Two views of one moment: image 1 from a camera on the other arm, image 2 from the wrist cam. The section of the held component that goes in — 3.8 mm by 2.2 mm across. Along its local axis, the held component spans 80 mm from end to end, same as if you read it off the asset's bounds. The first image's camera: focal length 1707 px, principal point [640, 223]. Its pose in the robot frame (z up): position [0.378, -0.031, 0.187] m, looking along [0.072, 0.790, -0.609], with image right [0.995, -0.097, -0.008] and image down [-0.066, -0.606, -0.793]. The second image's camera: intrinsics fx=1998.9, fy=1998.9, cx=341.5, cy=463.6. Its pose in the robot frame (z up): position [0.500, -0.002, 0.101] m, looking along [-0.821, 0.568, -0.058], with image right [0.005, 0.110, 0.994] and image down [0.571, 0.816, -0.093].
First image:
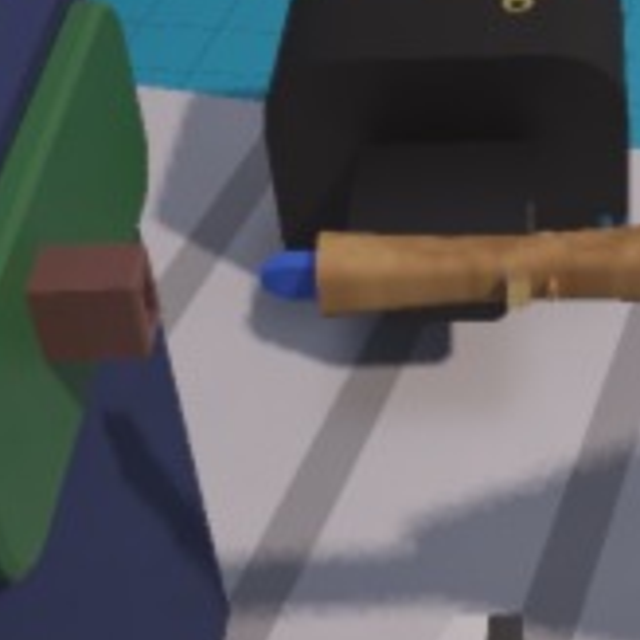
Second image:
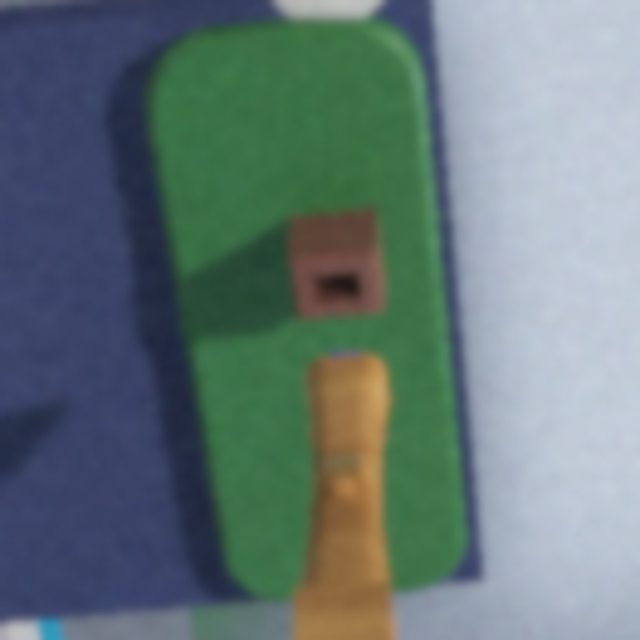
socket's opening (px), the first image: [149, 300]
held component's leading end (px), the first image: [260, 277]
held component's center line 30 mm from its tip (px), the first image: [602, 264]
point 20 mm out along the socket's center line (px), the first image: [379, 291]
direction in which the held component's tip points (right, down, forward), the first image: [-1.00, 0.04, -0.04]
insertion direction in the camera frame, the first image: [-1.00, 0.04, -0.03]
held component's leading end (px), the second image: [346, 356]
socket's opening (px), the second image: [336, 287]
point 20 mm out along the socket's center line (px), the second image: [336, 401]
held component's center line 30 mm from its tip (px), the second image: [346, 558]
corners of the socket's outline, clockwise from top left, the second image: [310, 276], [359, 271], [362, 299], [314, 303]
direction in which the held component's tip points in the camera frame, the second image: [0.00, -0.53, 0.85]
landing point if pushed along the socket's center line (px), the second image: [346, 304]
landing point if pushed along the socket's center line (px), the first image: [151, 281]

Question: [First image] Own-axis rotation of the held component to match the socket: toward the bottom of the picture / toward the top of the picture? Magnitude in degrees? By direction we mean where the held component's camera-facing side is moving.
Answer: Hard to tell from this view: probably between 4° up and 25° down. I'd look again from closer, or from another side.

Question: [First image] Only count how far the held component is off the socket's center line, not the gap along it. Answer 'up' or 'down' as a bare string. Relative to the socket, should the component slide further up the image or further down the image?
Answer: down

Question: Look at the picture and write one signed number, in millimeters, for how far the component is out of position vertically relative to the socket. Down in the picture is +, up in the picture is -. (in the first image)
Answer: -2 mm

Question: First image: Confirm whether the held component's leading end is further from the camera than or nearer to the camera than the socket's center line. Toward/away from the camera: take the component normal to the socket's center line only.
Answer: further

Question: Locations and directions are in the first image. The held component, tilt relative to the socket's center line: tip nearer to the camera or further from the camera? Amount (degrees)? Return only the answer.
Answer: 0°
